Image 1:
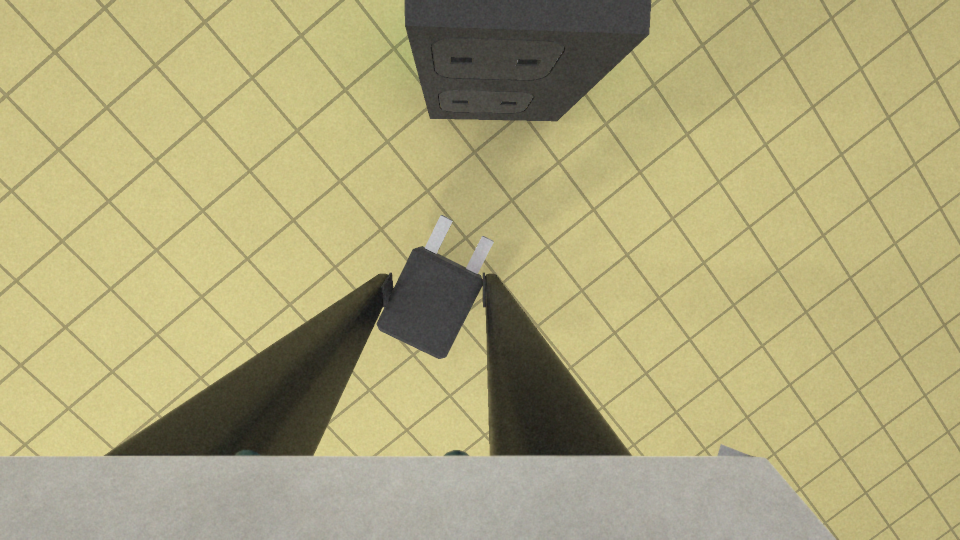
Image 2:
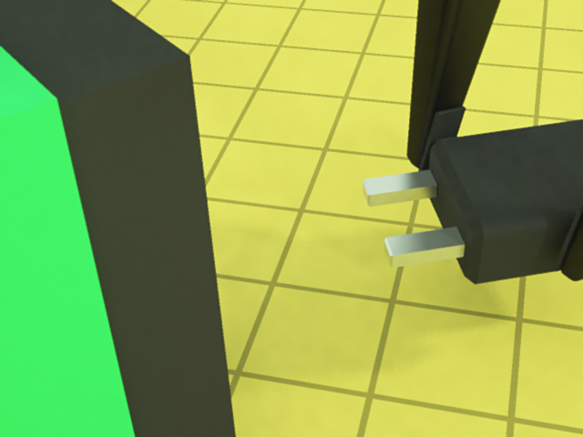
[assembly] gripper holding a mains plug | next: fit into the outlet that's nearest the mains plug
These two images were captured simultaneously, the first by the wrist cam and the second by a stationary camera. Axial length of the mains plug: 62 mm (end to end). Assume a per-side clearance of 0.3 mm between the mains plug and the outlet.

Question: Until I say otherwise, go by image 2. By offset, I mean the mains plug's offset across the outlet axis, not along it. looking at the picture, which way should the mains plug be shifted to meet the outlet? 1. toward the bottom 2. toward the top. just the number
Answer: 2
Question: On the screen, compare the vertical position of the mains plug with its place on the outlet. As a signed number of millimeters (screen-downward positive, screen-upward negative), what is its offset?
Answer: +9.2 mm
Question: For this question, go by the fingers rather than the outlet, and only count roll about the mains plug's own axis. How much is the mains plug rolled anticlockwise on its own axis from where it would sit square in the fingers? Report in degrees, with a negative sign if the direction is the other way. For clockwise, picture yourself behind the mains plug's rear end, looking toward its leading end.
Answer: -1
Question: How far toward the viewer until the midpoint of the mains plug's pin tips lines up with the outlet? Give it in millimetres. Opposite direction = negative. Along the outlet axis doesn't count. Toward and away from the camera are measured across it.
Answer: -1.2
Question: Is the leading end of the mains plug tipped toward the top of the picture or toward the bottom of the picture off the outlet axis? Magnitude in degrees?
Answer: 18 deg up
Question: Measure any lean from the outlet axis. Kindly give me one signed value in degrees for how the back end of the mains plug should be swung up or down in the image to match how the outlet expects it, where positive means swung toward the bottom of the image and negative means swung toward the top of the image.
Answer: -18°
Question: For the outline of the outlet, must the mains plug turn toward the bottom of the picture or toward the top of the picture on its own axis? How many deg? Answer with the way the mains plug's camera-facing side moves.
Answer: 3 deg up
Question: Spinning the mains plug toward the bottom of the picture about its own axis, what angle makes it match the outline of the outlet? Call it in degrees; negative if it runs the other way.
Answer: -3
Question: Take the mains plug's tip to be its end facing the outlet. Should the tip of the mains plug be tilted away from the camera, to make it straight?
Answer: No
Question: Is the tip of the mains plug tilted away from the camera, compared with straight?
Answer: Yes
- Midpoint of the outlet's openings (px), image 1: [484, 103]
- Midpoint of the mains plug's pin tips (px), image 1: [467, 227]
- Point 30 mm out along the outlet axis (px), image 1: [484, 171]
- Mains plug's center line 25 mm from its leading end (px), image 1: [444, 274]
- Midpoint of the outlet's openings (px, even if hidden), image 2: [159, 287]
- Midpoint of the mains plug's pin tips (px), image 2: [375, 222]
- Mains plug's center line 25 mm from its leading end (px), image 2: [474, 207]
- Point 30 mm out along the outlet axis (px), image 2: [271, 232]
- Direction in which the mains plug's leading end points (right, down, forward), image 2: [-0.98, 0.15, -0.11]
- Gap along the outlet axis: 55.8 mm
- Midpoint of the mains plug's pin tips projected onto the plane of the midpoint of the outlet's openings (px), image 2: [180, 324]
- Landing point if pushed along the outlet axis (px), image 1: [467, 106]
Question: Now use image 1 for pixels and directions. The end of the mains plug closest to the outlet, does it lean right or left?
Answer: It leans right.
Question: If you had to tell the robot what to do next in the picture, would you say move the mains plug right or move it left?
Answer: I'd say move it right.
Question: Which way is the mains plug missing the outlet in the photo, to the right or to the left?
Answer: It's missing it to the left.
